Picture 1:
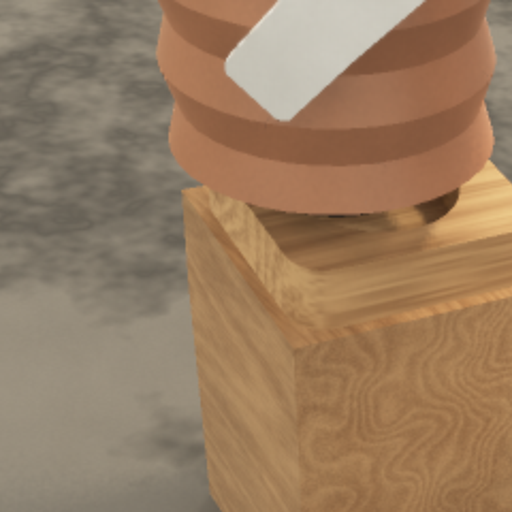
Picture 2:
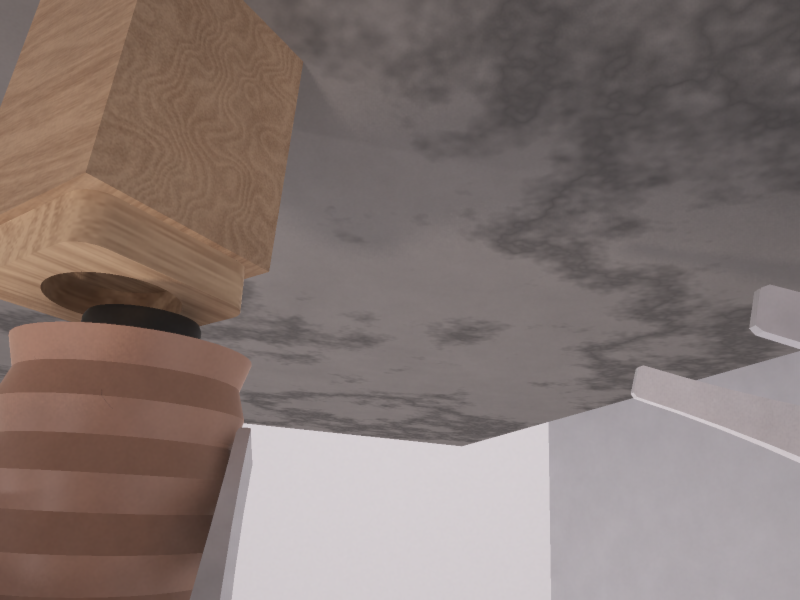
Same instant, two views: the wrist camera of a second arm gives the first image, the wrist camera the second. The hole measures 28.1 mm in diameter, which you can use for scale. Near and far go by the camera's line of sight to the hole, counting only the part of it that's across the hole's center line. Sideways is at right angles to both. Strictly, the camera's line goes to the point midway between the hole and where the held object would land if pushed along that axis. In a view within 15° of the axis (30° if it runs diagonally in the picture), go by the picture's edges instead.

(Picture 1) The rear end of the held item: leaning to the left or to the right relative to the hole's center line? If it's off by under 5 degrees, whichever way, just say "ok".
ok
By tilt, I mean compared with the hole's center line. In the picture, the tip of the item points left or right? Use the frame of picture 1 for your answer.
right
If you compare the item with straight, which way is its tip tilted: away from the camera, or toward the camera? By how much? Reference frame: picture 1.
Toward the camera, 3 degrees
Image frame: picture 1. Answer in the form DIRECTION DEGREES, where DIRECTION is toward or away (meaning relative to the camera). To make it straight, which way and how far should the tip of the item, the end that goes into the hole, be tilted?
away 3
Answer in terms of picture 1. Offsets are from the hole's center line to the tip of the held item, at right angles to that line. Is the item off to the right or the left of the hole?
It's off to the left.
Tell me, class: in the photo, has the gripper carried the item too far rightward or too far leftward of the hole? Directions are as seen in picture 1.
It has carried it too far leftward.
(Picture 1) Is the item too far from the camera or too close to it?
Too close to the camera, by 4.6 mm.
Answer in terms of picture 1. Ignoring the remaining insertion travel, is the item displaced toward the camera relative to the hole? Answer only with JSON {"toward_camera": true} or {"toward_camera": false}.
{"toward_camera": true}
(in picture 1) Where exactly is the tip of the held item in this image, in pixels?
(336, 178)
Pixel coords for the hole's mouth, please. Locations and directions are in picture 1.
(372, 181)
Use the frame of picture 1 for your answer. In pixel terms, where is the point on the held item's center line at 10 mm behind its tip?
(333, 118)
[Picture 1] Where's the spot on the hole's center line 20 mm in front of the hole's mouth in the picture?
(376, 64)
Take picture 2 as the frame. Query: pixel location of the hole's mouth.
(114, 299)
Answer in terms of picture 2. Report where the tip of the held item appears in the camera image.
(144, 320)
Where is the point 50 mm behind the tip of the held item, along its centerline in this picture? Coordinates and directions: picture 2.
(97, 564)
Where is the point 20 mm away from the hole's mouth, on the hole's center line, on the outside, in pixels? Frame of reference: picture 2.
(96, 390)
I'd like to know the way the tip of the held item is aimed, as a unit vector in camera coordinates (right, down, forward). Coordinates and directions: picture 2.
[0.05, -0.95, 0.32]
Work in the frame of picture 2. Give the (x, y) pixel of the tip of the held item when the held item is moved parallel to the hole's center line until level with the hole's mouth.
(146, 308)
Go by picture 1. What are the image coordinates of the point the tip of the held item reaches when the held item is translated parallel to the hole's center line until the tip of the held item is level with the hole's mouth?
(336, 194)
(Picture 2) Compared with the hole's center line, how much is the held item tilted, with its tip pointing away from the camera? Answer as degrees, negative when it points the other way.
-5
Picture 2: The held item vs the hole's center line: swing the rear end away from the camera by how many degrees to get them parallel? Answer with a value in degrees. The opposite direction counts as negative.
-5
